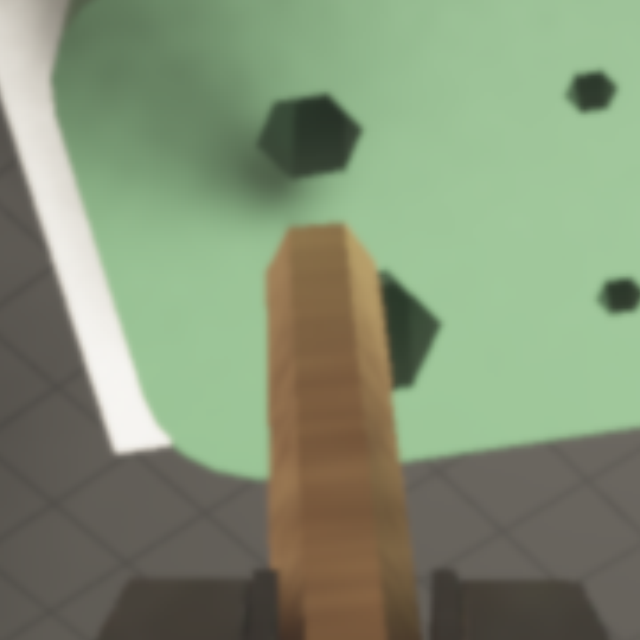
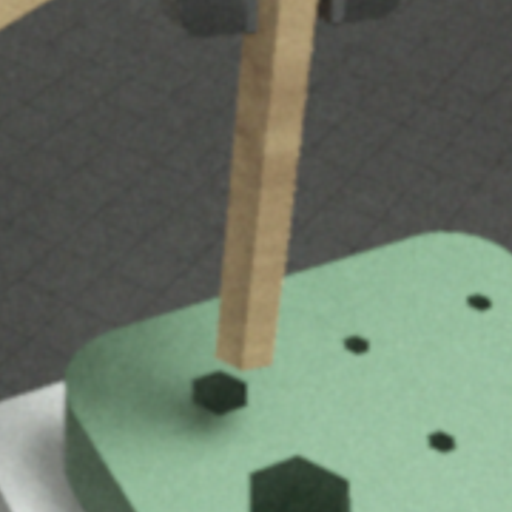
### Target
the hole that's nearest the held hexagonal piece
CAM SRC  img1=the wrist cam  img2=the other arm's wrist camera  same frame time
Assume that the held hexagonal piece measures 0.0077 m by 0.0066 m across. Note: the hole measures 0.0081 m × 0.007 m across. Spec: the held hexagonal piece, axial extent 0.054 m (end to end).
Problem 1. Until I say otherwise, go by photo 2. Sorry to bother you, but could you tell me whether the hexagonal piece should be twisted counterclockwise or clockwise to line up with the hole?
Counterclockwise

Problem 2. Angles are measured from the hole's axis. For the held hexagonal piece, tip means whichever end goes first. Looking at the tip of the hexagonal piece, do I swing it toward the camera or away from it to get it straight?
Away

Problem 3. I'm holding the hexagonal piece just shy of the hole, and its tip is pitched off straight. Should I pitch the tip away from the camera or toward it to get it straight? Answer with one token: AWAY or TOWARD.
AWAY

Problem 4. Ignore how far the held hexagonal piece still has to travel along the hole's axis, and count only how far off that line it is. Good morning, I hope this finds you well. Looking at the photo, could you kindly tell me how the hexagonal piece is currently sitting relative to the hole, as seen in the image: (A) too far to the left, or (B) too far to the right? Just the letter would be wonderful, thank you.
B

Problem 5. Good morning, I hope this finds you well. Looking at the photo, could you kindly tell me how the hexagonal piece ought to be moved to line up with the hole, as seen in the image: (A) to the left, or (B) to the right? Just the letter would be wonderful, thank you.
A

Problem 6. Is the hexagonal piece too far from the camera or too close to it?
Too close to the camera, by 3.2 mm.

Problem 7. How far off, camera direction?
3.2 mm too close to the camera.

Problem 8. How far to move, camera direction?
3.2 mm away from the camera.
